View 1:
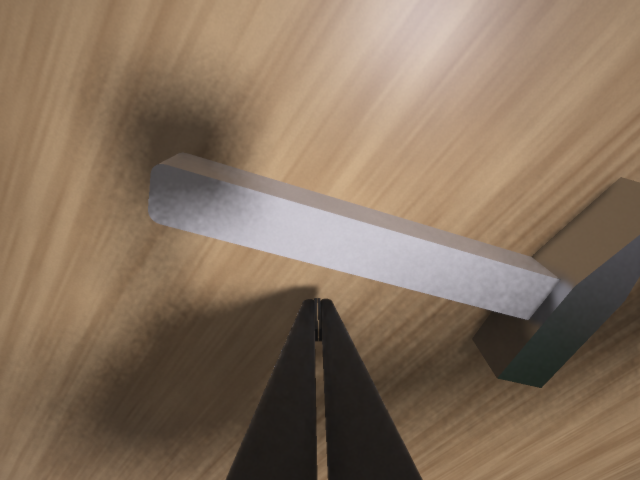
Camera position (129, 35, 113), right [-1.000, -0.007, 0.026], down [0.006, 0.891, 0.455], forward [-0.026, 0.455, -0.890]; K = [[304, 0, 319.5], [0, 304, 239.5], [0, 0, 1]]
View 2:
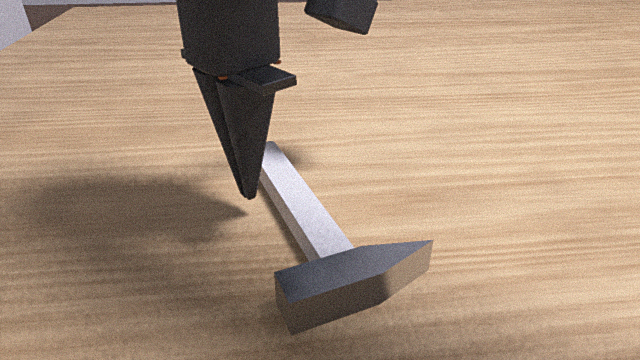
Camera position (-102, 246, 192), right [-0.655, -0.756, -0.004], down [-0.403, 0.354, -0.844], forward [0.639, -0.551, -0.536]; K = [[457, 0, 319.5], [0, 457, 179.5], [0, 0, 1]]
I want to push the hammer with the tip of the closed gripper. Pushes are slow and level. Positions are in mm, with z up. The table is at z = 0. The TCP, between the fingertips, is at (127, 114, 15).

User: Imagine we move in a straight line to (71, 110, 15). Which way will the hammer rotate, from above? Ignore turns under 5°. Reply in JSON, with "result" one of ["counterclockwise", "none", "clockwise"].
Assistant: {"result": "clockwise"}

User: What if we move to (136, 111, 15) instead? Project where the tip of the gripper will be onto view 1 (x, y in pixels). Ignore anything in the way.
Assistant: (295, 296)

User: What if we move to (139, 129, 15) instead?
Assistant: (289, 330)

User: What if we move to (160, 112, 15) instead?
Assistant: (234, 299)
